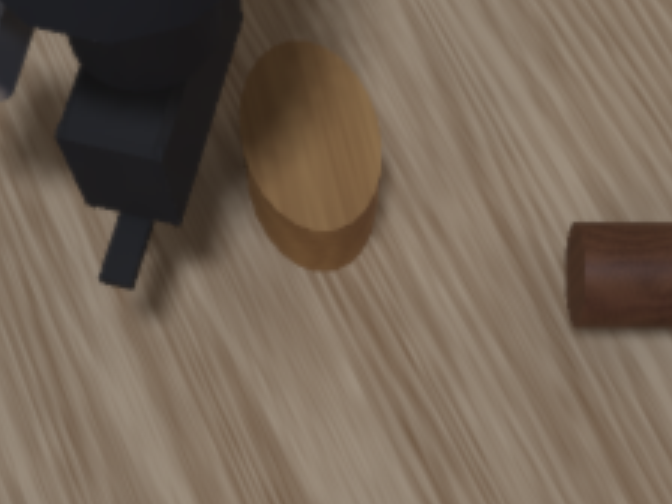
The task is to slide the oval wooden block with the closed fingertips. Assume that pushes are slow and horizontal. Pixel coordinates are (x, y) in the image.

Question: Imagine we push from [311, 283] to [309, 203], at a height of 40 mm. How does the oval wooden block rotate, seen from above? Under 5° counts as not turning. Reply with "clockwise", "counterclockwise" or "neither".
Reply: neither
